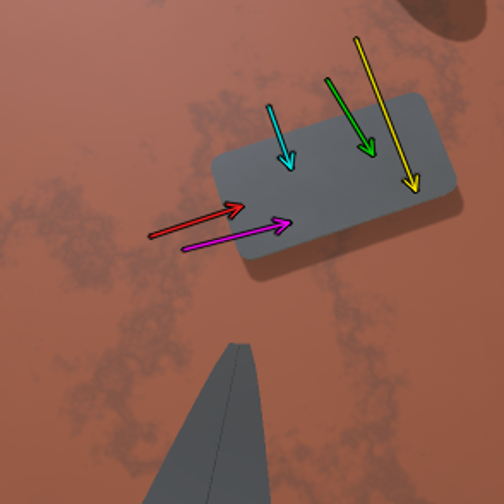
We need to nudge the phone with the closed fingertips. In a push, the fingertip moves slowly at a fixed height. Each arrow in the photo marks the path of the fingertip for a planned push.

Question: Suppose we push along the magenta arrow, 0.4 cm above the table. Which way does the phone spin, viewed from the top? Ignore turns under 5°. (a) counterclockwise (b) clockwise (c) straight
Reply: a
